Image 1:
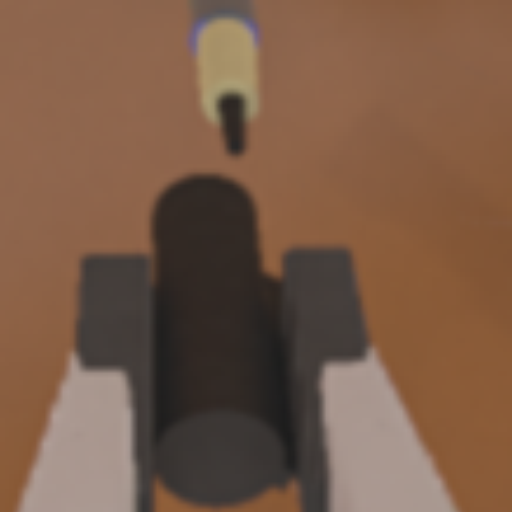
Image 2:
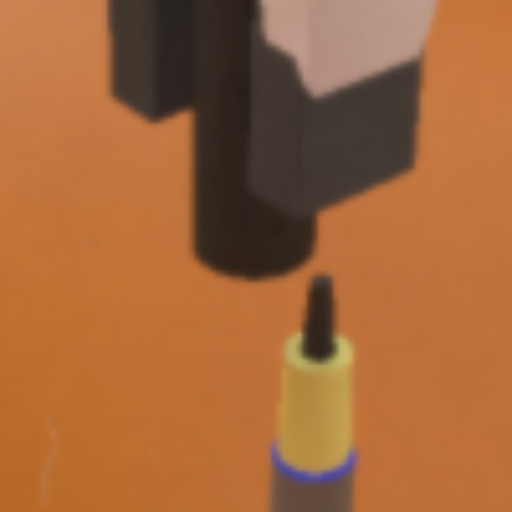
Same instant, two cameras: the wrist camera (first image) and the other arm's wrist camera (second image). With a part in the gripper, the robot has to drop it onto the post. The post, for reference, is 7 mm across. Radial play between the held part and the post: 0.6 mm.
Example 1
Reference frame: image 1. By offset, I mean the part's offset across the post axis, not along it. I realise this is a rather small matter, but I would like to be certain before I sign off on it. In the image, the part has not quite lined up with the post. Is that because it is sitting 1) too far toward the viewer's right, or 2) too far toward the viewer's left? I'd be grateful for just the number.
2
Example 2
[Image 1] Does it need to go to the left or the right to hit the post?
right
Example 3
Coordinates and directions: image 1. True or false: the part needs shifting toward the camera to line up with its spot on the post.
True
